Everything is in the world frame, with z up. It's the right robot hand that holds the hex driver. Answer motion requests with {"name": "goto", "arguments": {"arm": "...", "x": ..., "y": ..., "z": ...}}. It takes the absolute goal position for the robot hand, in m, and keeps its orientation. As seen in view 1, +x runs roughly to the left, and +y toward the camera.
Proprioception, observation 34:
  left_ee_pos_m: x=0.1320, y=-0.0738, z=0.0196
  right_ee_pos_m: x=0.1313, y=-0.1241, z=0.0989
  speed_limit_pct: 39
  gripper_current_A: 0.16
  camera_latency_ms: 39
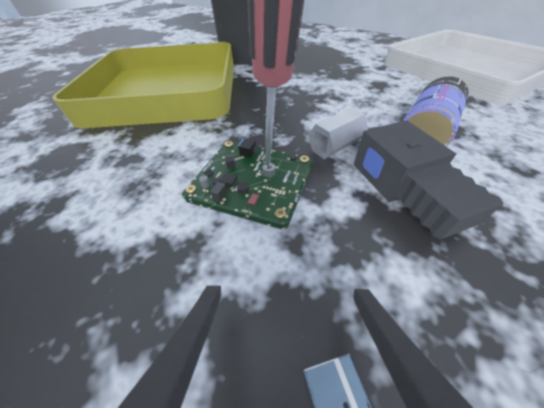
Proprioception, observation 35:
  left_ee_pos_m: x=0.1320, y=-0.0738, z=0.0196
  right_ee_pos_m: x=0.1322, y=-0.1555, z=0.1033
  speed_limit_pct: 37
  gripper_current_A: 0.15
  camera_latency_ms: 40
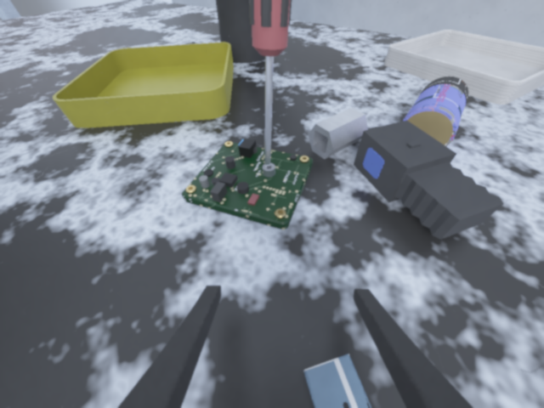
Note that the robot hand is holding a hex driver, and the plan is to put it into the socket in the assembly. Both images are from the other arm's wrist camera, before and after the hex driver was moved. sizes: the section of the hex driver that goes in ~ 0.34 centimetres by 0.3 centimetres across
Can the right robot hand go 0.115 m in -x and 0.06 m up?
{"name": "goto", "arguments": {"arm": "right", "x": 0.0172, "y": -0.1555, "z": 0.1633}}
